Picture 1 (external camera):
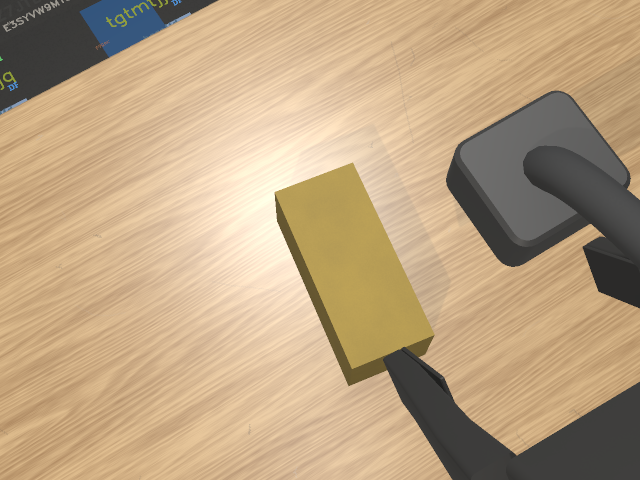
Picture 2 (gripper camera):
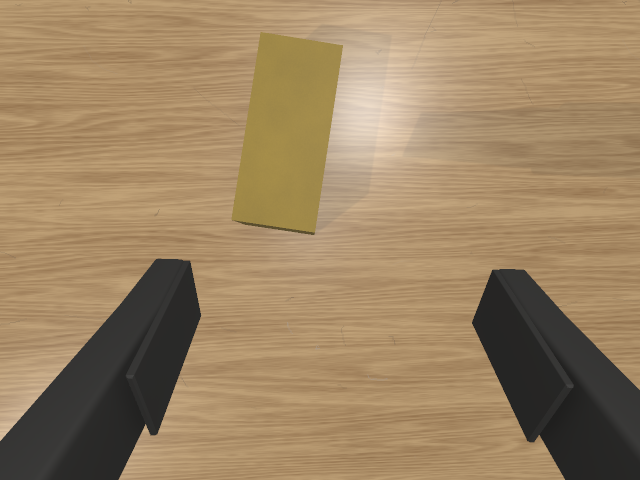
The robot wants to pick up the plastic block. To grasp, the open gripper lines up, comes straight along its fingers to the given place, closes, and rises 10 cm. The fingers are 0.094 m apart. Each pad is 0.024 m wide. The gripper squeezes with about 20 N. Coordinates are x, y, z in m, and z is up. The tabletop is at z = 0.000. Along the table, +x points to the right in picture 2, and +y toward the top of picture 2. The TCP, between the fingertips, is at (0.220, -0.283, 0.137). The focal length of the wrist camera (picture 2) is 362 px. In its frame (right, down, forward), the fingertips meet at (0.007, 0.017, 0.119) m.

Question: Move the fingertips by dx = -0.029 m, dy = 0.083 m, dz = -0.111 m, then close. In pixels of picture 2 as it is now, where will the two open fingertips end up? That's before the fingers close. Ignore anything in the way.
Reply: (206, 138) and (354, 143)

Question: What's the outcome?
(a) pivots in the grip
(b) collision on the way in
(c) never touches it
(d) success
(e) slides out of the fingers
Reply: d
